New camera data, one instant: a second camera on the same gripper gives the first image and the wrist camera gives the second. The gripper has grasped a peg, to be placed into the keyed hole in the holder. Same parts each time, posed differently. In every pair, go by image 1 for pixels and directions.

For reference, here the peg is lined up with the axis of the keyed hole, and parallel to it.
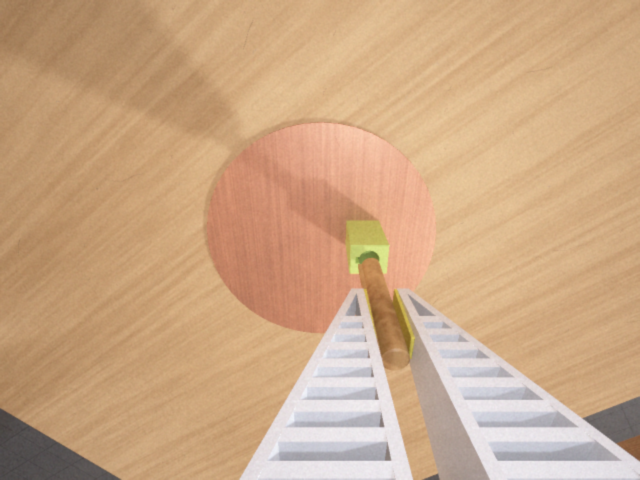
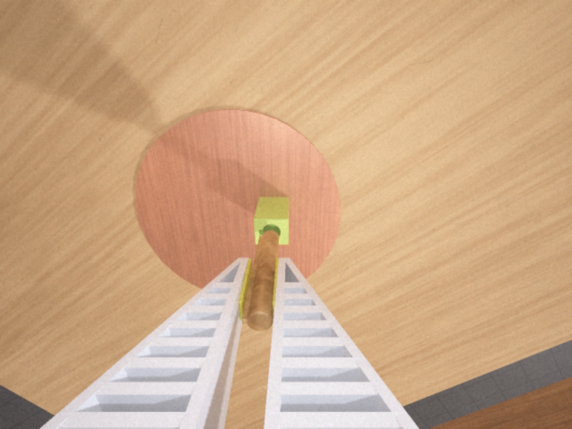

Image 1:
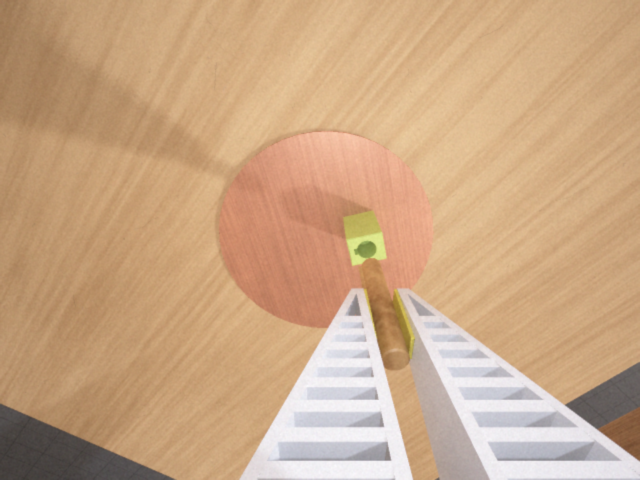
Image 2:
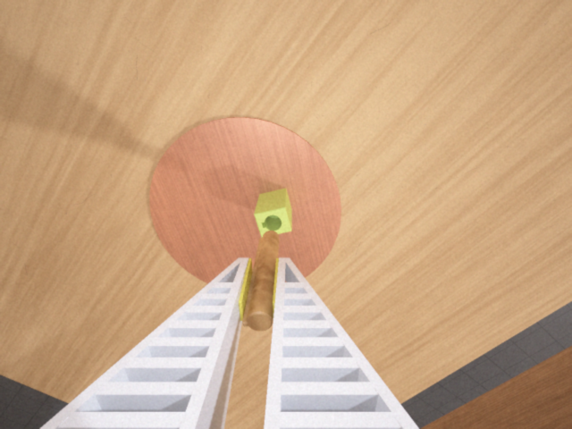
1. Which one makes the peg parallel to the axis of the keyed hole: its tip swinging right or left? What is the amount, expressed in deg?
0°

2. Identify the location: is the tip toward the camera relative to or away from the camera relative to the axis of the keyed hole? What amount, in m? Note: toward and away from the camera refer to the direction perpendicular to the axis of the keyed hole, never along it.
0.0000 m

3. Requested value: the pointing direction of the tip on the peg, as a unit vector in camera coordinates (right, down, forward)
[0.00, -0.44, 0.90]

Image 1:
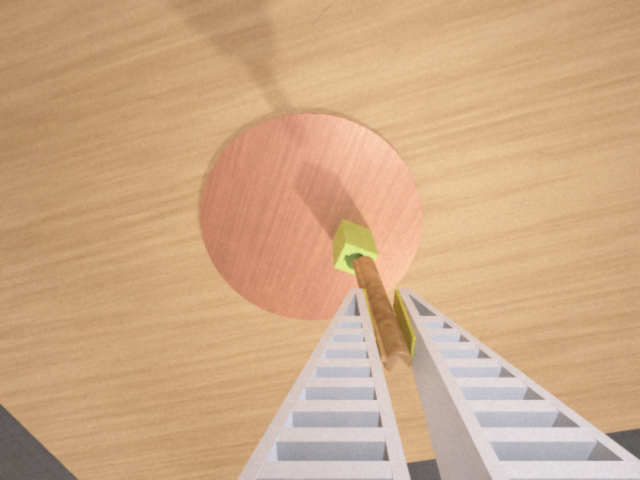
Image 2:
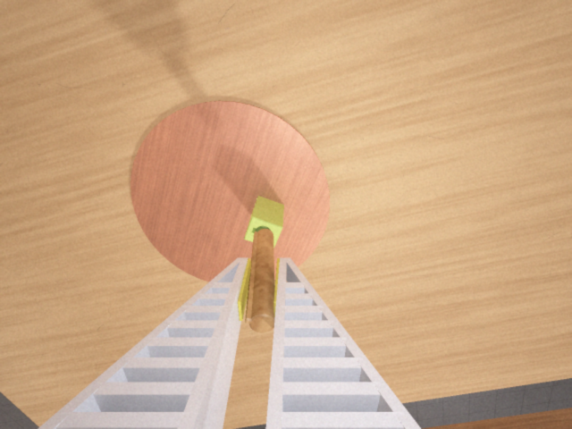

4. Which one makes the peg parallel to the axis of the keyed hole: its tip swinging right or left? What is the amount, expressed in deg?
Right, 3°

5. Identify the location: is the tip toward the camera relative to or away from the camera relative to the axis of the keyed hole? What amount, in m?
Toward, 0.0047 m

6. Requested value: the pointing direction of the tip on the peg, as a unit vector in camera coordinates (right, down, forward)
[-0.06, -0.47, 0.88]
